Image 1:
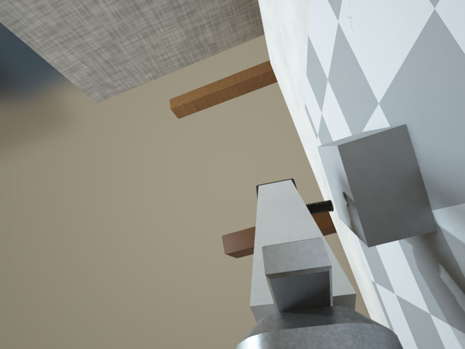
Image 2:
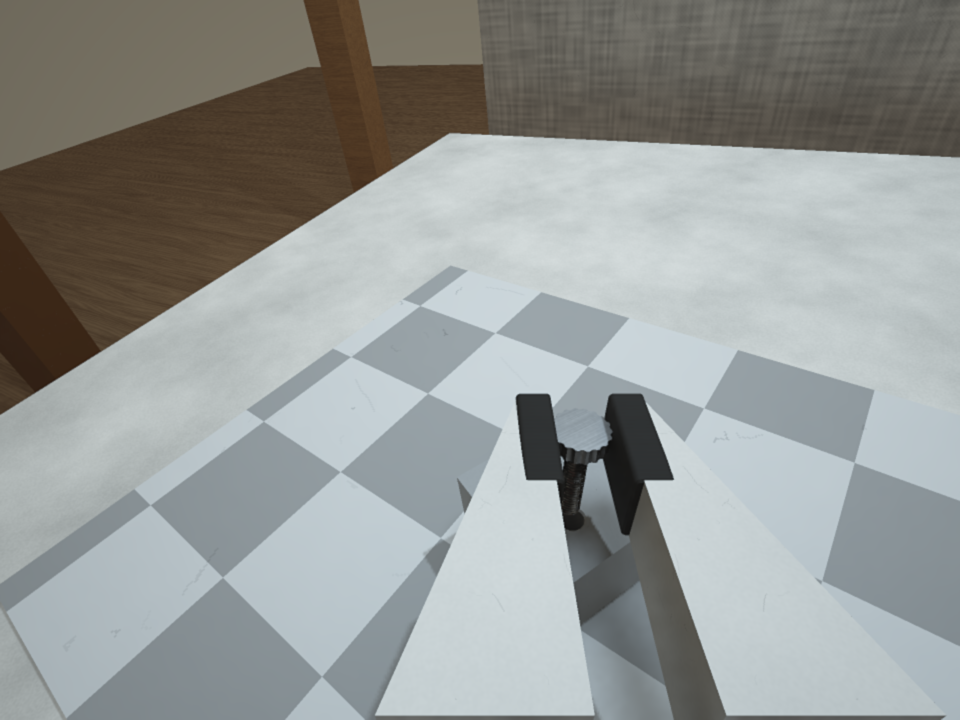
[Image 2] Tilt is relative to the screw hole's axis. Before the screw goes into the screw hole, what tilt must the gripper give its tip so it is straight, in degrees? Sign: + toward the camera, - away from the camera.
-3°
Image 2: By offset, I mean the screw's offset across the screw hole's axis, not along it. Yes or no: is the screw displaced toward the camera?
Yes
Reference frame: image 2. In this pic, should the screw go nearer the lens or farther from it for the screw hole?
Farther
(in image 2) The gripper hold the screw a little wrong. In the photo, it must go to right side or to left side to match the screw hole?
Right side
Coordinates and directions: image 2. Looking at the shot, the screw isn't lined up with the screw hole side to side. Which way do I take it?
Right
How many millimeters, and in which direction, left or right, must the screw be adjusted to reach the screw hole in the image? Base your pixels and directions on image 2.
0.9 mm, right
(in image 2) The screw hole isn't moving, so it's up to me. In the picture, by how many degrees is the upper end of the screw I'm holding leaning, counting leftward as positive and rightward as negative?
-5°
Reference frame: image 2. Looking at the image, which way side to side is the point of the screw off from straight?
Left
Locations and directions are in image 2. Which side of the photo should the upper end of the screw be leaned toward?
The left.
